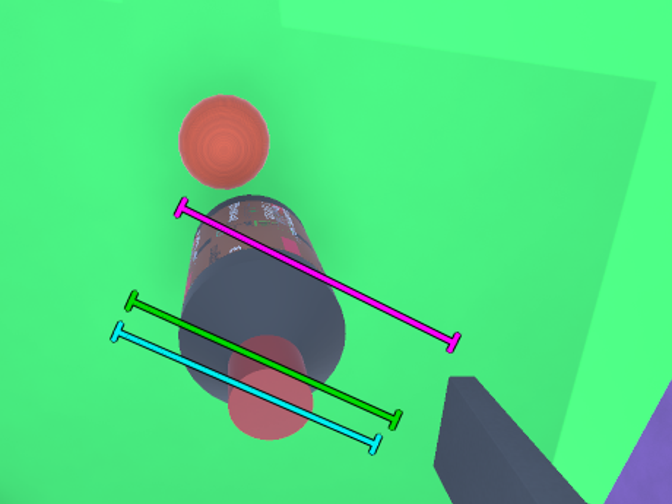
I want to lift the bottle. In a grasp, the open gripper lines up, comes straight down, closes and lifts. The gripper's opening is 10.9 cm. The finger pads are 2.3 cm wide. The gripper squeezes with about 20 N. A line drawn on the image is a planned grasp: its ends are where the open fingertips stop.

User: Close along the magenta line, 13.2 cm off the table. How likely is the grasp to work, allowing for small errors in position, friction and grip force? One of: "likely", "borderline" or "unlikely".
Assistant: unlikely
